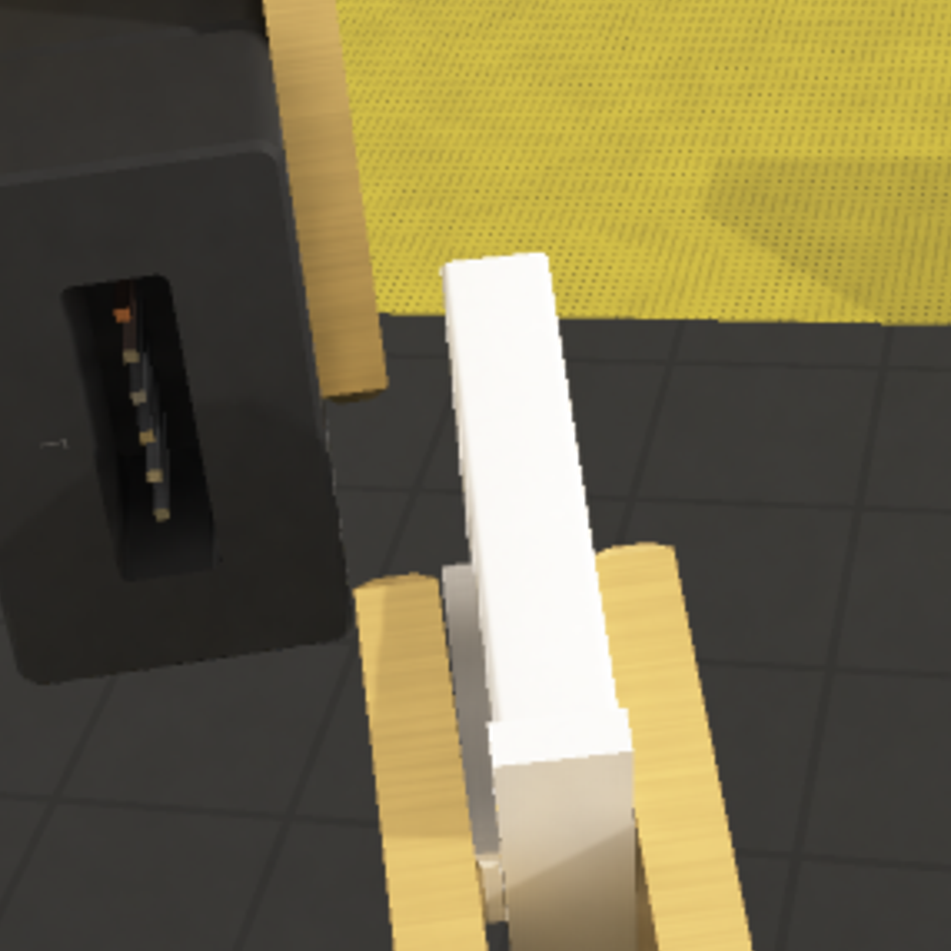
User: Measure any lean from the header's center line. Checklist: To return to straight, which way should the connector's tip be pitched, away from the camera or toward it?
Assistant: The tip should be pitched 14° away from the camera.

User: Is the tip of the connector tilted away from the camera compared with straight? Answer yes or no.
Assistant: no

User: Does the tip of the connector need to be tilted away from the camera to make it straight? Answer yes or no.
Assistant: yes

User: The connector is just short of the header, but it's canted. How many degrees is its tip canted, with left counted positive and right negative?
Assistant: -3°

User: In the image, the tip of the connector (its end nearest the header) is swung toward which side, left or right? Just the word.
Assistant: right

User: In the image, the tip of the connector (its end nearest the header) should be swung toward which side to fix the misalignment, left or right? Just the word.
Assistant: left

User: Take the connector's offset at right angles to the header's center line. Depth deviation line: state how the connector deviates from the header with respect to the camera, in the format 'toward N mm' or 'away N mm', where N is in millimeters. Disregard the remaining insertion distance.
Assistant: toward 3 mm

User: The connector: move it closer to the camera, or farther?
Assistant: Farther

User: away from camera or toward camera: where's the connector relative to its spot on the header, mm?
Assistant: toward camera, 3 mm

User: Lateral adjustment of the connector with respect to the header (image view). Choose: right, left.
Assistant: Left

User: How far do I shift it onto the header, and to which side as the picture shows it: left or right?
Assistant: 18 mm to the left
